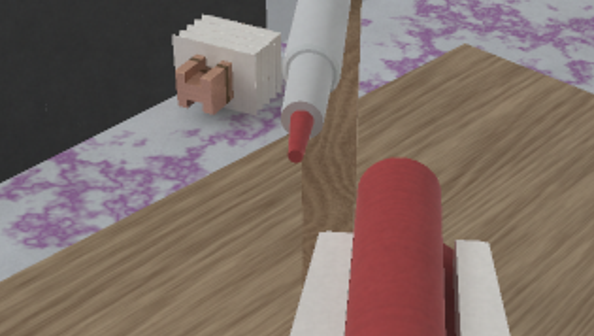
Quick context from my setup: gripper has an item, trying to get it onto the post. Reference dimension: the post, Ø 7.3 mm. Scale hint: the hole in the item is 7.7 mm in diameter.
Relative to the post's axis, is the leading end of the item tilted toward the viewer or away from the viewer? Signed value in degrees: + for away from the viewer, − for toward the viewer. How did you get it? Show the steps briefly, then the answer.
Leading end at x=399, y=192
20 mm back along its center line: x=396, y=292
If it were straight, that would be at x=396, y=292
The difference has a component of 0.0 px away from the viewer
At about 7.35 px/mm, that's 0.0 / 7.35 = 0.0 mm
Its tail end leans asin(0.0 / 20) = 0° that way
So: 0

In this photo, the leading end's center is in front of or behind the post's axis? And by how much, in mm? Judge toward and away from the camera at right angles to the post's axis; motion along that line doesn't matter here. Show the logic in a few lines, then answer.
Leading end at x=399, y=192, post at x=295, y=156
Gap along the axis ≈ 25.1 mm
Pushed straight on, it lands at x=402, y=97
Its miss has a component of 74.1 px toward the viewer
Scale that way ≈ 6.12 px/mm
Offset = 74.1 / 6.12 = 12.1 mm
So: in front, 12.1 mm
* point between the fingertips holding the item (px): x=403, y=258
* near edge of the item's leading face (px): x=405, y=156
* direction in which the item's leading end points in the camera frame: [-0.08, -0.63, 0.77]
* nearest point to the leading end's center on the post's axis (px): x=276, y=257
